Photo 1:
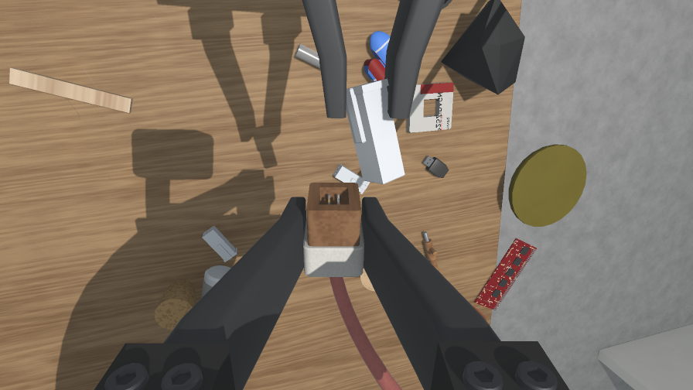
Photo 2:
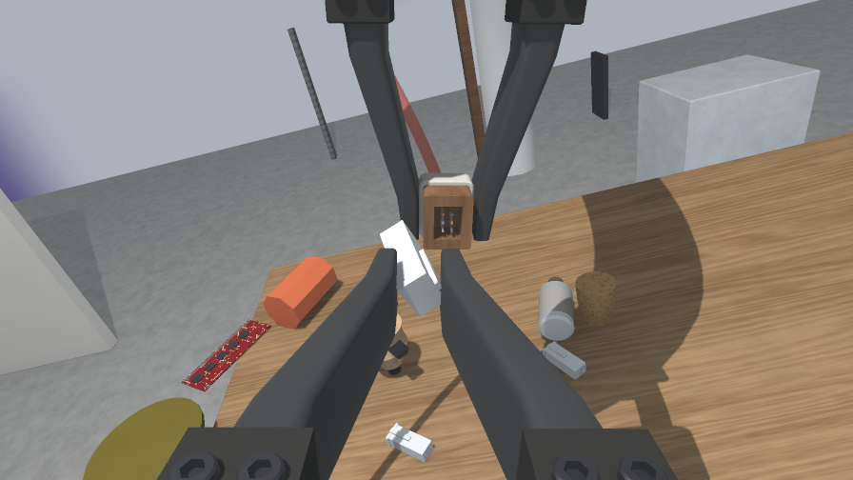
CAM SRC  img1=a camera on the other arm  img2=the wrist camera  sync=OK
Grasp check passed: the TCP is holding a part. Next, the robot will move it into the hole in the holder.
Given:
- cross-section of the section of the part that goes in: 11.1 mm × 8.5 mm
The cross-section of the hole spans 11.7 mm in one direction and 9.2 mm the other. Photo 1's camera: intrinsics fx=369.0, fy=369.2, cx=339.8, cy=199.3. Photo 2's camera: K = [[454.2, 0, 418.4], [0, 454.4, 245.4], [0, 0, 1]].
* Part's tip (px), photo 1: (383, 178)
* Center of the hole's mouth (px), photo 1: (333, 195)
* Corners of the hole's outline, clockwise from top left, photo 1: (319, 187), (347, 187), (349, 204), (318, 204)
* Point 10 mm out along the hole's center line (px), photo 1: (333, 166)
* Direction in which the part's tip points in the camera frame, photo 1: [0.25, 0.92, 0.29]
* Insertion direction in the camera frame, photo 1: [-0.01, 0.88, 0.48]
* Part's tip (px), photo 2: (399, 238)
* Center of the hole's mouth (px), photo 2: (447, 223)
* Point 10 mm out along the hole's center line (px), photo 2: (449, 235)
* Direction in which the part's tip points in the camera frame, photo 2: [-0.25, -0.55, 0.79]
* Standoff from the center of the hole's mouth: 4.5 mm
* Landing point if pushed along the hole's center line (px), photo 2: (400, 232)
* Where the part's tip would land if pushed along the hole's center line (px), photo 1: (382, 190)
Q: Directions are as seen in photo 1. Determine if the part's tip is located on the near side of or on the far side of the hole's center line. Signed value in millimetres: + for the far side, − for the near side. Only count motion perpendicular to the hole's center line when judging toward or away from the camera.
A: 4.6
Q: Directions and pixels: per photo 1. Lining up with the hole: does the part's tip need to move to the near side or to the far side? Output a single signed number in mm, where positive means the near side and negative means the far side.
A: 4.6
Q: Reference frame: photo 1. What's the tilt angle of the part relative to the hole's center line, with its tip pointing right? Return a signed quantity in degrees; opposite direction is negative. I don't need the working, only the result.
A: 15.5
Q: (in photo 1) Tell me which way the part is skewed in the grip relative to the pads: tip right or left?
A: Right
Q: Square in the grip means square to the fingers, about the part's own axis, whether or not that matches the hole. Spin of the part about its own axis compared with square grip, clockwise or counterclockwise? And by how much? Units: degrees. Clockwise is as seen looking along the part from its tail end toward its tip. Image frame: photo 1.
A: 29.2° counterclockwise
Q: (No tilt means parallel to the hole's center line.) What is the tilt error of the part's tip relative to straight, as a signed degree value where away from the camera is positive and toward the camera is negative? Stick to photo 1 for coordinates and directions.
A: -9.9°
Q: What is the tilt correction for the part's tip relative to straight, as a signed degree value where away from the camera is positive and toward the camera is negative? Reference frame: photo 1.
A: +9.9°
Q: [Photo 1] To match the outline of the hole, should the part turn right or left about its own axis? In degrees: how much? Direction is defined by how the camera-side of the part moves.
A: 30.6° left
